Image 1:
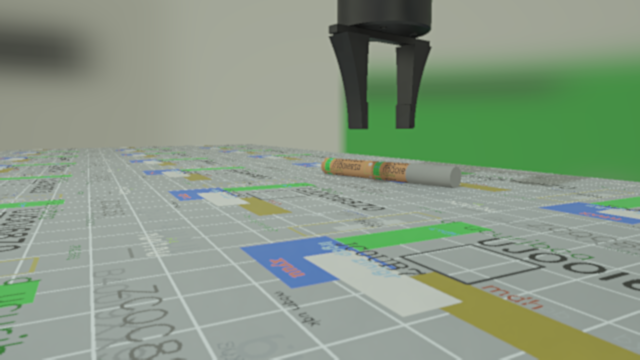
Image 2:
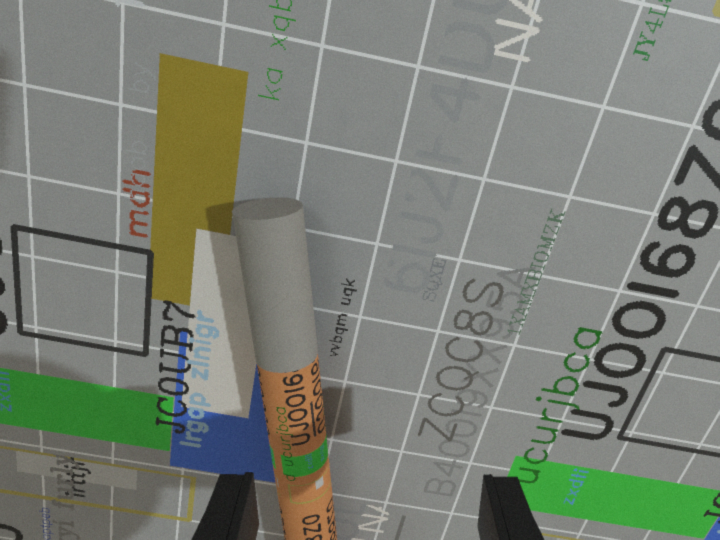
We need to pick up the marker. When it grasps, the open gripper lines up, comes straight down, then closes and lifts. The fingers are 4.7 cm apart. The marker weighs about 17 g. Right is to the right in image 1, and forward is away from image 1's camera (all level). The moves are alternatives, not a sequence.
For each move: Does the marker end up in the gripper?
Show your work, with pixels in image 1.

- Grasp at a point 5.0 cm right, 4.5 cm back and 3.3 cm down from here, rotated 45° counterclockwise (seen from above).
Open fingertips: (470, 181) and (455, 173)
Their height above the table: 1.1 cm
Way in: a finger hits the marker at (448, 166).
Answer: No

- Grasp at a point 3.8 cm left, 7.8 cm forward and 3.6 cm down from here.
Open fingertips: (313, 167) and (349, 164)
Their height above the table: 0.8 cm
Way in: clear.
The fingers overlap it by 0.8 cm from their tips.
Width at the pads: 1.5 cm
Once gripped, the pads press on it about 5° from head-on.
Weight: about 17 g
Center of mass: (383, 170), 6.7 cm horizontally from the middle of where it's gripped
The pads can hold that.
Answer: Yes

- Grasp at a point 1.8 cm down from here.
Open fingertips: (361, 153) and (401, 150)
Their height above the table: 2.6 cm
Way in: clear.
Between the pads: nothing. They close 1.0 cm short of it.
Answer: No

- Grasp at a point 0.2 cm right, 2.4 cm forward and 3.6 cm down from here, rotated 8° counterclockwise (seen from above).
Open fingertips: (363, 174) and (395, 169)
Their height above the table: 0.7 cm
Way in: clear.
The fingers overlap it by 0.9 cm from their tips.
Width at the pads: 1.6 cm
Once gripped, the pads press on it head-on.
Weight: about 17 g
Center of mass: (383, 170), 0.1 cm horizontally from the middle of where it's gripped
The pads can hold that.
Answer: Yes

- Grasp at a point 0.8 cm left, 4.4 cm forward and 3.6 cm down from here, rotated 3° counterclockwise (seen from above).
Open fingertips: (348, 170) and (383, 167)
Their height above the table: 0.8 cm
Way in: clear.
The fingers overlap it by 0.8 cm from their tips.
Width at the pads: 1.5 cm
Once gripped, the pads press on it about 5° from head-on.
Weight: about 17 g
Center of mass: (383, 170), 2.2 cm horizontally from the middle of where it's gripped
The pads can hold that.
Answer: Yes

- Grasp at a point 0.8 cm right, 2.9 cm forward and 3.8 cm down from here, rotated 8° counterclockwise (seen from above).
Open fingertips: (369, 175) and (401, 171)
Their height above the table: 0.6 cm
Way in: clear.
The fingers overlap it by 1.1 cm from their tips.
Width at the pads: 1.6 cm
Once gripped, the pads press on it head-on.
Weight: about 17 g
Center of mass: (383, 170), 0.0 cm horizontally from the middle of where it's gripped
The pads can hold that.
Answer: Yes

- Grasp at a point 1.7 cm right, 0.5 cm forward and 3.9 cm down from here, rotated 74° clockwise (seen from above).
Open fingertips: (376, 175) and (429, 178)
Their height above the table: 0.5 cm
Way in: a finger hits the marker at (430, 165).
Answer: No

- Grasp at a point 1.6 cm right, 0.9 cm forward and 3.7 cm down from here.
Open fingertips: (380, 176) and (418, 172)
Their height above the table: 0.7 cm
Way in: clear.
The fingers overlap it by 0.9 cm from their tips.
Width at the pads: 1.5 cm
Once gripped, the pads press on it head-on.
Weight: about 17 g
Center of mass: (383, 170), 2.0 cm horizontally from the middle of where it's gripped
The pads can hold that.
Answer: Yes
